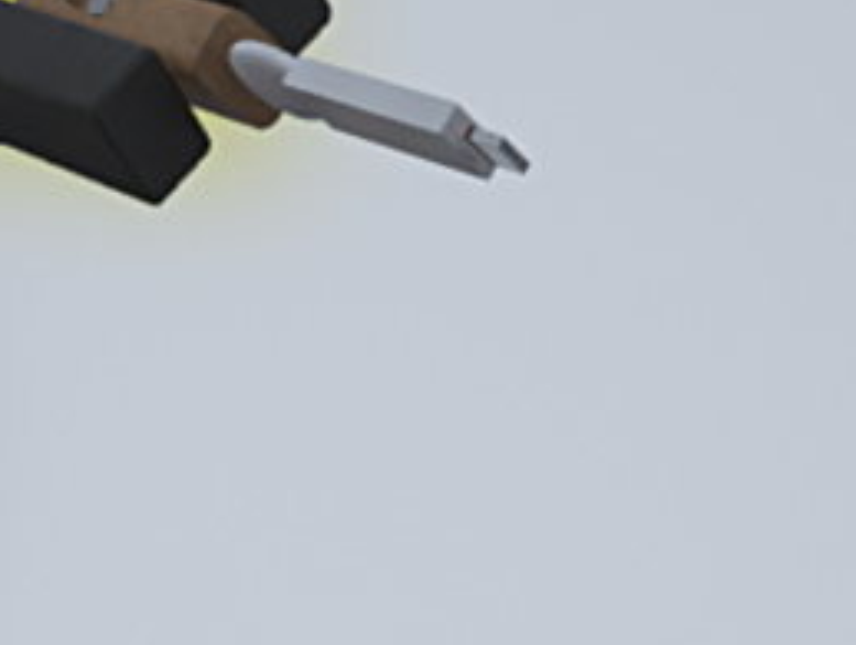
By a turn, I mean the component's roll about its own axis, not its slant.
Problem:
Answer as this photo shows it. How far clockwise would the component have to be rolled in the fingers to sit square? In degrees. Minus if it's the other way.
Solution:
14.8
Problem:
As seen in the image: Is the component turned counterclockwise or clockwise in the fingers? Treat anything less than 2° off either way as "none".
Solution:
Counterclockwise
